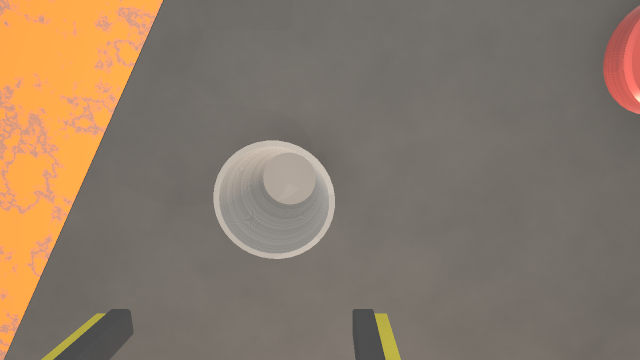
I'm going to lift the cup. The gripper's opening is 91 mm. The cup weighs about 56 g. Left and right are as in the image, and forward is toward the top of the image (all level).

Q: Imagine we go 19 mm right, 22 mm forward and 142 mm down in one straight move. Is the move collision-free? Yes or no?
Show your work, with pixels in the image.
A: Path of the gripper's tip: (241, 321) to (308, 192)
Height above the table: 150 mm to 8 mm
After 105 mm, a finger hits the cup at (216, 216).
Answer: No
